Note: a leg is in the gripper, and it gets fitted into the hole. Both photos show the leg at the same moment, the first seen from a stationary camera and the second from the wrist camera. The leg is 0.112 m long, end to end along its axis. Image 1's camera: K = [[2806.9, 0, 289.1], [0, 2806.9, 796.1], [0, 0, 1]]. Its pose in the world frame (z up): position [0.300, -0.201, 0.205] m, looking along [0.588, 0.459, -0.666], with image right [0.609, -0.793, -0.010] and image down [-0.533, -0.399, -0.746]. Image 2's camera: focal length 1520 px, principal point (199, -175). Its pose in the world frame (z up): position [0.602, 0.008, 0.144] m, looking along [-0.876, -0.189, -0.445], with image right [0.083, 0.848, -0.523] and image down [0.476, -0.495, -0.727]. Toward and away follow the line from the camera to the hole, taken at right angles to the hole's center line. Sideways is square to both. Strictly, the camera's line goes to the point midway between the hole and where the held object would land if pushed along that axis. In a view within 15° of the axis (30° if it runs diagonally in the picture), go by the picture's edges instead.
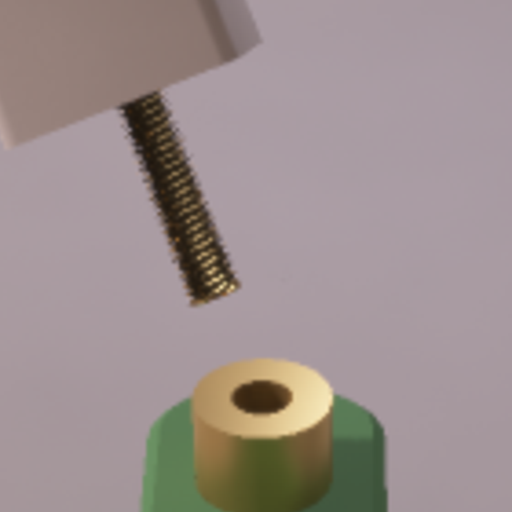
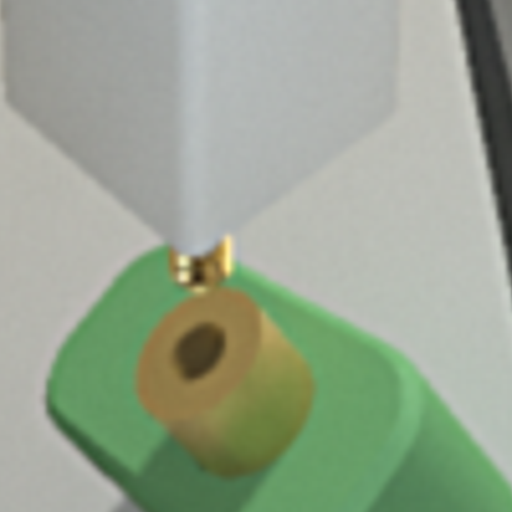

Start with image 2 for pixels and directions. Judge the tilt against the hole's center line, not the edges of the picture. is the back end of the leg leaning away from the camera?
no
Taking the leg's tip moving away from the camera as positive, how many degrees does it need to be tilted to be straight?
-20°
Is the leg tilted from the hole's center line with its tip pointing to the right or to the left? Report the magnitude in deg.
Left, 25°
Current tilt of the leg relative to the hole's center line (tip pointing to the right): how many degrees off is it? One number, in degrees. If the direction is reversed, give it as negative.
-25
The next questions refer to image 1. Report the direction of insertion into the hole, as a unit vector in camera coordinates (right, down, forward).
[0.01, 0.75, 0.67]
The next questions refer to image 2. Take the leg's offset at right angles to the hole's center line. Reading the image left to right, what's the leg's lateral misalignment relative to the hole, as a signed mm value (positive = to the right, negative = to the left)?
+5 mm
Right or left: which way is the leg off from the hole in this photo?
It's off to the right.
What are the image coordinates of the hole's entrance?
(197, 351)
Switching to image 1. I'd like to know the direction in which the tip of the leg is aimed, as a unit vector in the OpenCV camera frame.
[0.36, 0.89, 0.27]
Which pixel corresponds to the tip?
(216, 296)
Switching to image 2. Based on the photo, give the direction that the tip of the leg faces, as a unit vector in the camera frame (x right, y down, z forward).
[0.00, 0.83, 0.56]
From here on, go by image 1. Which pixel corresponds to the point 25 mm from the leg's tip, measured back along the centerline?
(126, 65)
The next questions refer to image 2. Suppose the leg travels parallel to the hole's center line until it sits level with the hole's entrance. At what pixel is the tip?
(252, 328)
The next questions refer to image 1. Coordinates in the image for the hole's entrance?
(262, 397)
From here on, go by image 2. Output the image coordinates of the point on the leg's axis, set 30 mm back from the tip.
(200, 31)
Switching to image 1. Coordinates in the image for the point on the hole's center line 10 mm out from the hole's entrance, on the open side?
(260, 315)
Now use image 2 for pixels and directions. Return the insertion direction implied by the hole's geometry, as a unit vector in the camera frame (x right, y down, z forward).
[0.52, 0.73, 0.44]
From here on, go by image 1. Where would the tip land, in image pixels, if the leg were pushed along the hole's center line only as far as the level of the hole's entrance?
(218, 376)
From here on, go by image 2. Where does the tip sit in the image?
(199, 268)
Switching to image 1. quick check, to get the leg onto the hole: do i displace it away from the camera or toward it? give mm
toward the camera, 4 mm
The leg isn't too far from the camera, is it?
Yes, it is.
